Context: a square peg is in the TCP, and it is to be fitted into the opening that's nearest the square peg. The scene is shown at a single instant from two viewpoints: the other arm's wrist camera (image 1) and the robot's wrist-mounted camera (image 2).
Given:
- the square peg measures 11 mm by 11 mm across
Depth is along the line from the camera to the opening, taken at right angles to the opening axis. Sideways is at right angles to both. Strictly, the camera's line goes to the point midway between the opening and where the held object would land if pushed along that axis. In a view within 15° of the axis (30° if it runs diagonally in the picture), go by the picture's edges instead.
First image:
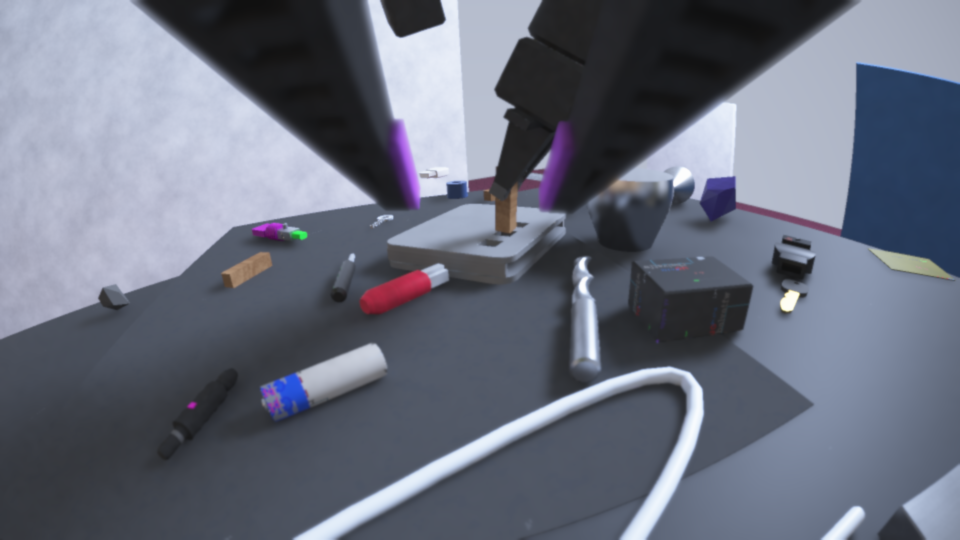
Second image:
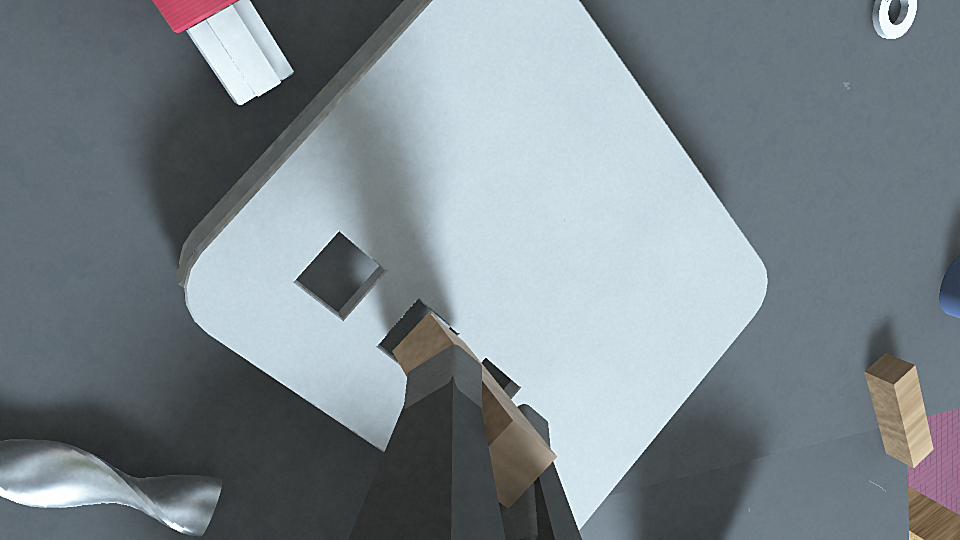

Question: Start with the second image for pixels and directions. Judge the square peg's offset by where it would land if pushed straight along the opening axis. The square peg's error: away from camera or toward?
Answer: Away from the camera.
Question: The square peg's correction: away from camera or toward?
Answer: Toward the camera.
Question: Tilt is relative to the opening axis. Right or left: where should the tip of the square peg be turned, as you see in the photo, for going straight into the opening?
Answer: left
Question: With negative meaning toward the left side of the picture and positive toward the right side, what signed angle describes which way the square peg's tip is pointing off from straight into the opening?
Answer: +5°
